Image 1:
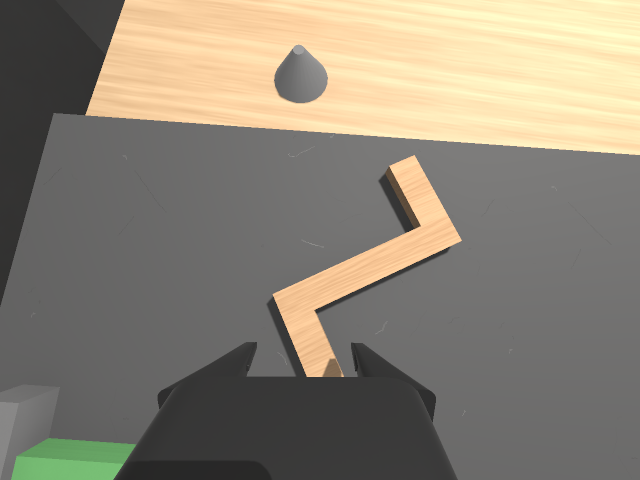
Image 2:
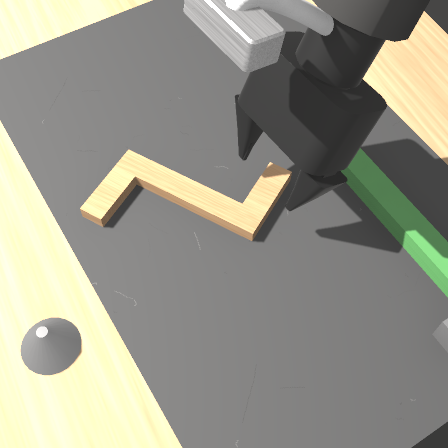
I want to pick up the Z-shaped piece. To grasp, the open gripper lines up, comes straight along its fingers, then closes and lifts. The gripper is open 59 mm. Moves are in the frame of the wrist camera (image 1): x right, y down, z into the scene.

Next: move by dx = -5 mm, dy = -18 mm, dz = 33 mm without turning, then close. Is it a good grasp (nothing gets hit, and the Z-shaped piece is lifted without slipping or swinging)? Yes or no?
Yes
